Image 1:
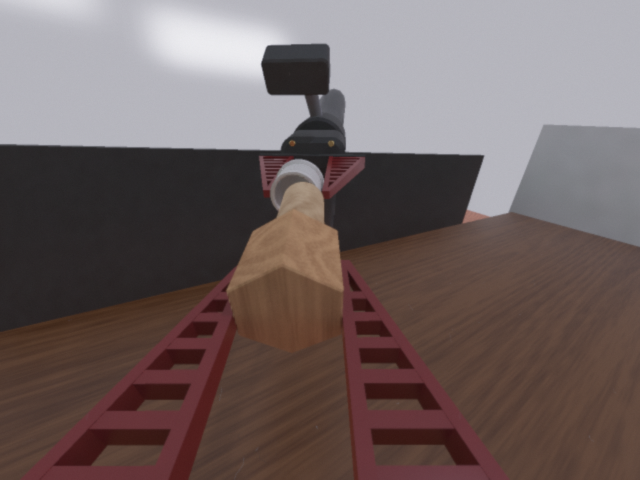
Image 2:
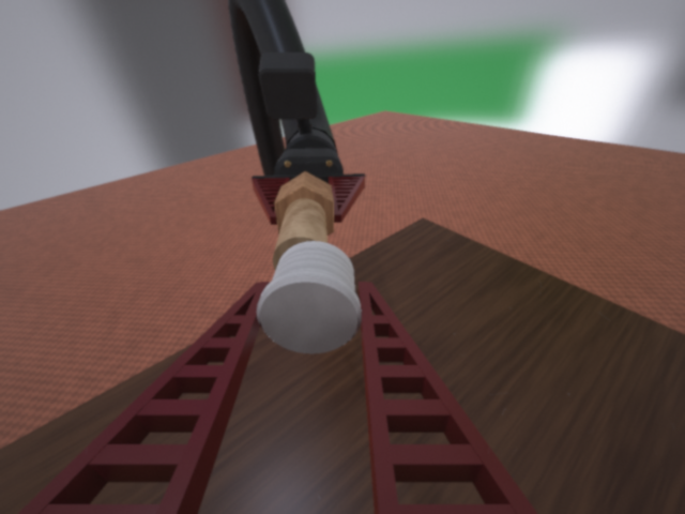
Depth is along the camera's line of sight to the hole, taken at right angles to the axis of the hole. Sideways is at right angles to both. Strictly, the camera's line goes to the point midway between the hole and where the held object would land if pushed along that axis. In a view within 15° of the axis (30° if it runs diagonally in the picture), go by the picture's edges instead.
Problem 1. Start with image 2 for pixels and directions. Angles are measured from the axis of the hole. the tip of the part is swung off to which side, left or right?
right
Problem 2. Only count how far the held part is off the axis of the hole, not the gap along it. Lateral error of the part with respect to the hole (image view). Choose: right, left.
Left
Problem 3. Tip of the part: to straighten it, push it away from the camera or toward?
Away
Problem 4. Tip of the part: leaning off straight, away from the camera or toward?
Toward
